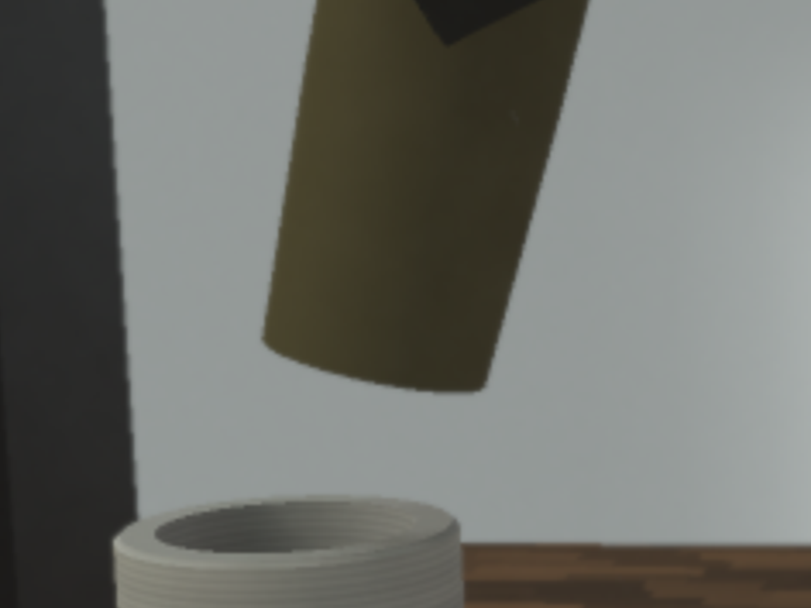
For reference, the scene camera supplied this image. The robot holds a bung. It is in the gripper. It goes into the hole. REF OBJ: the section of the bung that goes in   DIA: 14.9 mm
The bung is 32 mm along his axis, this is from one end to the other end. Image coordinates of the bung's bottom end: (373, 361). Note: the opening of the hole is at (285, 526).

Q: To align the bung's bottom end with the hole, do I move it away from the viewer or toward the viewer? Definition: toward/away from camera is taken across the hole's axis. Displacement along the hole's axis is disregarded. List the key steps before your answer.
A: Lower end at (373, 361), hole at (285, 526)
Gap along the axis ≈ 10.0 mm
Pushed straight in, it lands at (382, 529)
Its miss has a component of 7.4 px toward the viewer
Scale that way ≈ 3.24 px/mm
Offset = 7.4 / 3.24 = 2.3 mm
Answer: Away
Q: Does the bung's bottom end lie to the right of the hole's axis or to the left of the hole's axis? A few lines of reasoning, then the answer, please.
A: Lower end at (373, 361), hole at (285, 526)
Gap along the axis ≈ 10.0 mm
Pushed straight in, it lands at (382, 529)
Its miss has a component of 97.3 px to the right
Scale that way ≈ 16.96 px/mm
Offset = 97.3 / 16.96 = 5.7 mm
Answer: Right
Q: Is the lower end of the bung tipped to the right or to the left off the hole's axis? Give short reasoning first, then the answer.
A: Lower end at (373, 361)
10 mm back along its center line: (409, 196)
If it were straight, that would be at (364, 192)
The difference has a component of 44.4 px to the right
At about 17.43 px/mm, that's 44.4 / 17.43 = 2.5 mm
Its rear end leans asin(2.5 / 10) = 14° that way, so its lower end points to the left
Answer: Left
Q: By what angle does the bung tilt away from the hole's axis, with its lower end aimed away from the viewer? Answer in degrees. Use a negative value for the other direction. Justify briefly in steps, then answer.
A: If it were straight, the bung would be seen about 82° from end-on
It's seen about 79° from end-on
Its rear end leans 82 - 79 = 3° toward the viewer, so its lower end points away from the viewer
Answer: +3
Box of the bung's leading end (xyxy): [262, 331, 485, 393]
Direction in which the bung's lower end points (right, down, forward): [-0.17, 0.96, 0.22]
